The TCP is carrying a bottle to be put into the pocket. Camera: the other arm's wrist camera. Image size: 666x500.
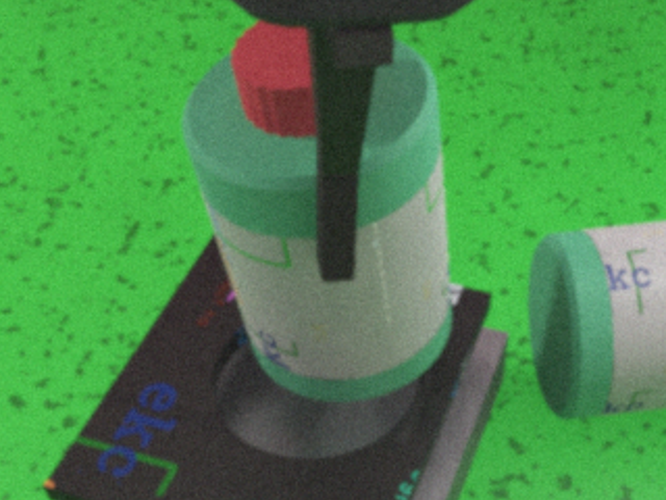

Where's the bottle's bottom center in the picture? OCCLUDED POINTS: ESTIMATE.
(351, 325)

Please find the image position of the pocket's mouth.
(314, 374)

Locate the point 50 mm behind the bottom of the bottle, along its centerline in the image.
(325, 192)

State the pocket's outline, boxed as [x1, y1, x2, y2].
[211, 301, 418, 457]

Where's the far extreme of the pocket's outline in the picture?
(309, 302)

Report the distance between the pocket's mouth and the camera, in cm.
28.0 cm

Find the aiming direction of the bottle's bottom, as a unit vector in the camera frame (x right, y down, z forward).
[0.11, 0.54, 0.83]

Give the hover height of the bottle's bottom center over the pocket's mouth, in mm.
4.3 mm

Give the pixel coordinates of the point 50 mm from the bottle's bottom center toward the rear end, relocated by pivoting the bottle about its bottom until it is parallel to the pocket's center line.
(342, 185)

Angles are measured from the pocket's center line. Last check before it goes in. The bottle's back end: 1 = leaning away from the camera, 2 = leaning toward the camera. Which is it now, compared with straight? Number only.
2

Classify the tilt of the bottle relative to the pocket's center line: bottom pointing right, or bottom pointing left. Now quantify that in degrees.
right, 4.9°

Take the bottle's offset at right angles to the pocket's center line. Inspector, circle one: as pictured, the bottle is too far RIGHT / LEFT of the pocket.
Right

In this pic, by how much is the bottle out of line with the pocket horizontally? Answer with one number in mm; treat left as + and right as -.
-12.1 mm

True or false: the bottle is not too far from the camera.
False

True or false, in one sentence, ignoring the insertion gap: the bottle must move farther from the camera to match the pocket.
False, it must not move farther from the camera.
